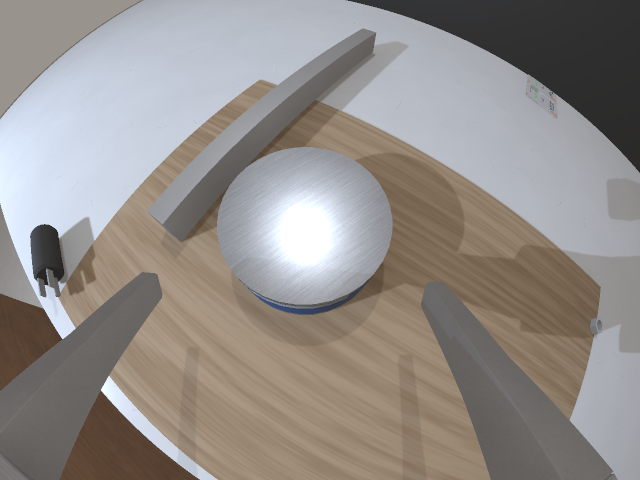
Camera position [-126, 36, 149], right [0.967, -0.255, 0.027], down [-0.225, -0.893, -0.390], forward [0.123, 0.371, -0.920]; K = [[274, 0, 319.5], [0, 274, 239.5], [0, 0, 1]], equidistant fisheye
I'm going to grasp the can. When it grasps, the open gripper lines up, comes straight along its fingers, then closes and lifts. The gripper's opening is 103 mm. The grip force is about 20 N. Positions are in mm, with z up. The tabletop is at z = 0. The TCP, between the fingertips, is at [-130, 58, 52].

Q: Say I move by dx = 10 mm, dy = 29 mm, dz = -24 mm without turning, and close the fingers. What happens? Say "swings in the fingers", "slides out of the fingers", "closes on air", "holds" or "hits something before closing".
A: holds
